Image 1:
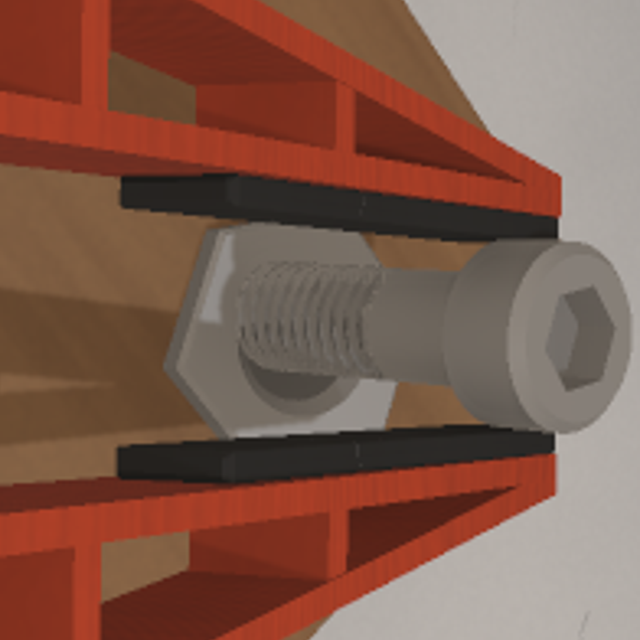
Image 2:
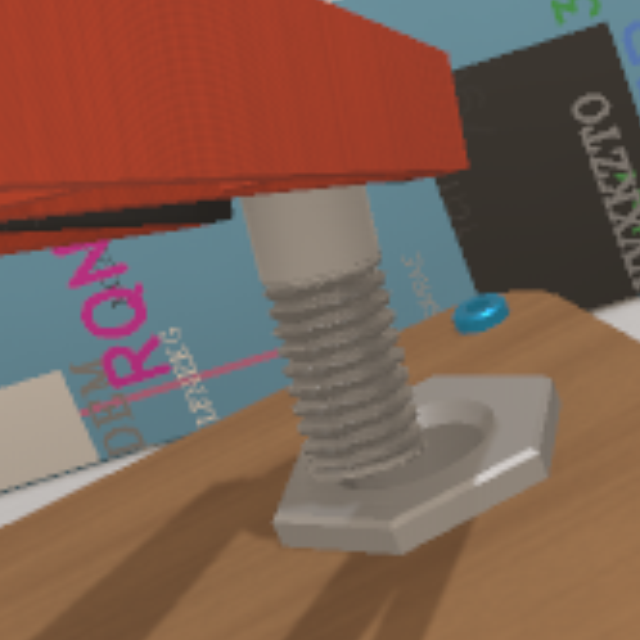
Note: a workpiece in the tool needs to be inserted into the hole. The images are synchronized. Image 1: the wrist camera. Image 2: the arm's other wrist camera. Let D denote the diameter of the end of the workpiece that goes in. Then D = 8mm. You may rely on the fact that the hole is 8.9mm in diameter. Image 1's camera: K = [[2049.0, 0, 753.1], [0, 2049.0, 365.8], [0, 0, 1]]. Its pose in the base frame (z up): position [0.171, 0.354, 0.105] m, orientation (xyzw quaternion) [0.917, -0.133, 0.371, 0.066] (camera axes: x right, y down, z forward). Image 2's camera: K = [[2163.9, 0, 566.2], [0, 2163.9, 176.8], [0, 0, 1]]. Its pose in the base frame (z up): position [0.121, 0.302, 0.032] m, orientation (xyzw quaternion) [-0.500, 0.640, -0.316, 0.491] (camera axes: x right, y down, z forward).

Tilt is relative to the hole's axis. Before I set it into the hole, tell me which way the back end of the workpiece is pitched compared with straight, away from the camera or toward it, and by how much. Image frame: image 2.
Away from the camera by 9°
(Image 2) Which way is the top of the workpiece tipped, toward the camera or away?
away
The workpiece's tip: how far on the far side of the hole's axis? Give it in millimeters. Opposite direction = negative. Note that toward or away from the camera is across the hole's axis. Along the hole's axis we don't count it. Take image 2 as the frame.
-2
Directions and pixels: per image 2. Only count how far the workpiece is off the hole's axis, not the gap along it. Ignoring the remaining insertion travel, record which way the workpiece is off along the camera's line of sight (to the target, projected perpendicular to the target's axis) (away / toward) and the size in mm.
Toward, 2 mm
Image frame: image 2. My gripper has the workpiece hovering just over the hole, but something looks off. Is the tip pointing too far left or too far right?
Too far left.
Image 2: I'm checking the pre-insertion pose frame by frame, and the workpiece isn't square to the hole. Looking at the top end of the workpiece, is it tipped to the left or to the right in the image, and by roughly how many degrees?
To the right, about 8°
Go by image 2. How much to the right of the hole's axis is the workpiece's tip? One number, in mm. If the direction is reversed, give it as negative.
-3
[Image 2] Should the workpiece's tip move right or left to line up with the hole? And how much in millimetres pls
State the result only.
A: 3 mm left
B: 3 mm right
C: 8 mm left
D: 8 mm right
B
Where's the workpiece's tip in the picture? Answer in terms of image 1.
[273, 315]
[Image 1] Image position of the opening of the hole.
[305, 340]
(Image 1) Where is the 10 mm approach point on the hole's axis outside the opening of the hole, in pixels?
[383, 342]
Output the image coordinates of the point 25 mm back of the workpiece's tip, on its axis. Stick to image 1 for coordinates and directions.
[541, 335]
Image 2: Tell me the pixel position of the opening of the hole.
[413, 443]
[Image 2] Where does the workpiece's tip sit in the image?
[367, 461]
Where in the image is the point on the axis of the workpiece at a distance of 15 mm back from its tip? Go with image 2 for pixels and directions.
[313, 236]
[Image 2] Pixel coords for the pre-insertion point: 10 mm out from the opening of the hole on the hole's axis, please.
[360, 309]
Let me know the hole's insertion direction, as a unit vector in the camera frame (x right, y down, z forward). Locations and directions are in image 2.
[0.31, 0.89, 0.32]
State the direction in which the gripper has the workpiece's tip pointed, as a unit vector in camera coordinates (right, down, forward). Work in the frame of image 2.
[0.21, 0.96, 0.15]
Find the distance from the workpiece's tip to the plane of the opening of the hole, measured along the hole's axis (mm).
1 mm
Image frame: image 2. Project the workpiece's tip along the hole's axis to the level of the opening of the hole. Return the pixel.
[372, 473]
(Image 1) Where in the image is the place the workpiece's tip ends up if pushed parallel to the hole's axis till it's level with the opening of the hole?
[267, 315]
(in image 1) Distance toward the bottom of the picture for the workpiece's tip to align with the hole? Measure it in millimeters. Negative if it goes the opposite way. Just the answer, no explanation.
2
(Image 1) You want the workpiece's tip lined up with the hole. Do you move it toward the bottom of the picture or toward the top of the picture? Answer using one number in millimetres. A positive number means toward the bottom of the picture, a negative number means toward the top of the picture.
2
